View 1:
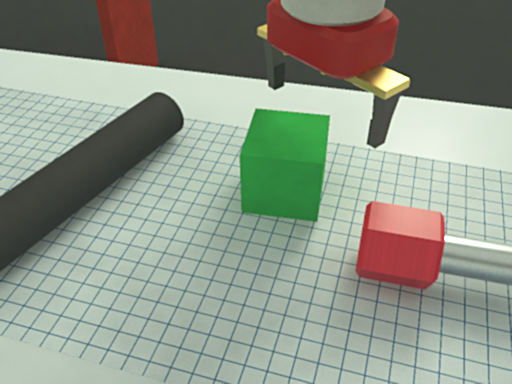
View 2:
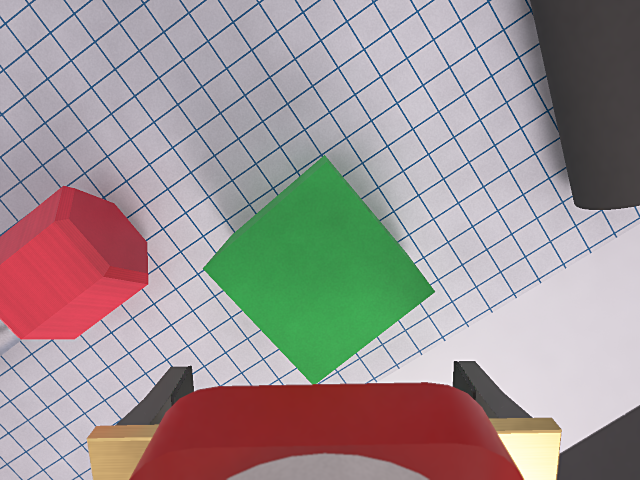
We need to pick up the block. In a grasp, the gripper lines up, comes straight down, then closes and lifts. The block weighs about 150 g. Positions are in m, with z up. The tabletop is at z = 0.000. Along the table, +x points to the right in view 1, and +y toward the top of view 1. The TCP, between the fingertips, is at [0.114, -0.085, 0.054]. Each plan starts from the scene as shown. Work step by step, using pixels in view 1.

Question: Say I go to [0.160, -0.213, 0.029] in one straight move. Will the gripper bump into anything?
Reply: Path of the gripper's tip: [322, 113] to [421, 273]
Height above the table: 0.054 m to 0.029 m
After 0.028 m, a finger hits the block at [288, 111].
Answer: Yes.

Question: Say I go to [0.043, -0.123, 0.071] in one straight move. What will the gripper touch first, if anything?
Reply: Path of the gripper's tip: [322, 113] to [218, 124]
Height above the table: 0.054 m to 0.071 m
Nothing is in the way.
Answer: Nothing

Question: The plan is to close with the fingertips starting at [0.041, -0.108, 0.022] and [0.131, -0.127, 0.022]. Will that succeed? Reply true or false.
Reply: Open fingertips: [221, 169] and [348, 185]
Their height above the table: 0.022 m
Way in: clear.
The fingers overlap it by 0.030 m from their tips.
Width at the pads: 0.054 m
Once gripped, the pads press on it head-on.
Weight: about 150 g
Center of mass: [285, 163], 0.010 m horizontally from the middle of where it's gripped
The pads can hold that.
Answer: true
